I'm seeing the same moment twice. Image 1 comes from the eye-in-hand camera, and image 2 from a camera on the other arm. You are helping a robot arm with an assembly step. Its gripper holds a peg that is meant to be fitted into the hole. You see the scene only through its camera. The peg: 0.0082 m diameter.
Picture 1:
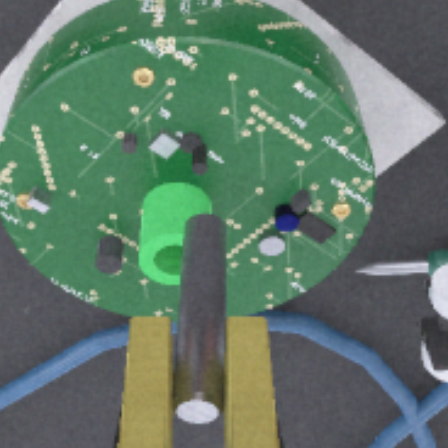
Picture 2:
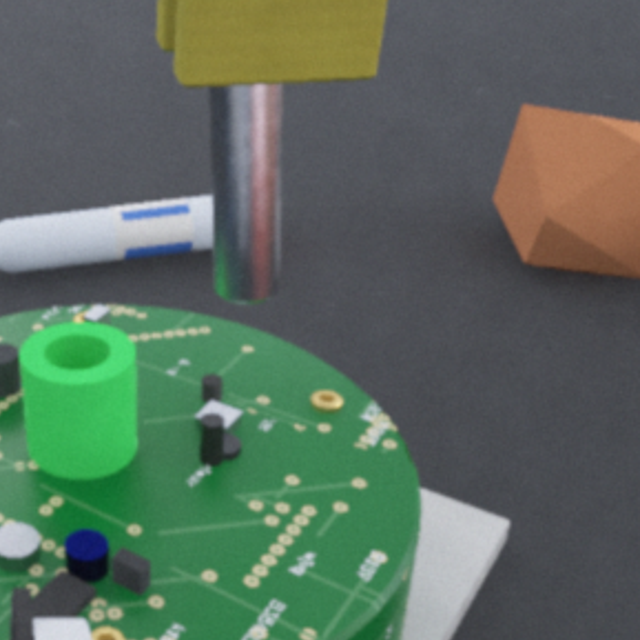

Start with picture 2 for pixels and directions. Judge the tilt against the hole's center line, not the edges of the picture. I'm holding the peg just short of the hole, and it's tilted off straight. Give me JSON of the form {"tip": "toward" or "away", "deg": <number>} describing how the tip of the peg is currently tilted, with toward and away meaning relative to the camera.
{"tip": "toward", "deg": 2}
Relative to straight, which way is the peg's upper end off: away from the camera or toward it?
Its upper end is off away from the camera.
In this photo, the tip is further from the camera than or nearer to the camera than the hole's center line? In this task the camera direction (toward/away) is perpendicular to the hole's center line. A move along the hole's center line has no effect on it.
Nearer
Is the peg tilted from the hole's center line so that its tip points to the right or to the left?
Right
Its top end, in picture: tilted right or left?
left
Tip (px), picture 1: [205, 225]
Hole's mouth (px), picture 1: [175, 260]
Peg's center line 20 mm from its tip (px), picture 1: [201, 311]
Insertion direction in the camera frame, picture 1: [0.00, -0.60, 0.80]
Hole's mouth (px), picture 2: [77, 351]
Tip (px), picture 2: [246, 292]
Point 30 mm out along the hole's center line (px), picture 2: [67, 152]
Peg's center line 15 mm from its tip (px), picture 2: [245, 183]
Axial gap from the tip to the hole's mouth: 11 mm
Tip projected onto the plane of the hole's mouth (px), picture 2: [242, 366]
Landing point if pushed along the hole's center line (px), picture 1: [205, 185]
